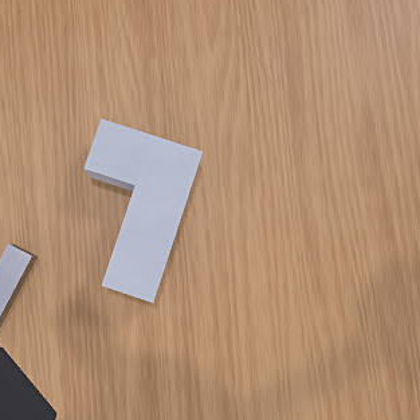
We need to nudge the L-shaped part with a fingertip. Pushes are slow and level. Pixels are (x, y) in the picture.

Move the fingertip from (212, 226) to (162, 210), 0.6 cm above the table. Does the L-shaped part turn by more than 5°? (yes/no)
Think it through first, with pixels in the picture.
In the picture, it goes mostly left.
The center of mass is at (144, 204).
The push's line passes through the center of mass.
Pushing left, through the center of mass, slides it with almost no turn.
Answer: no
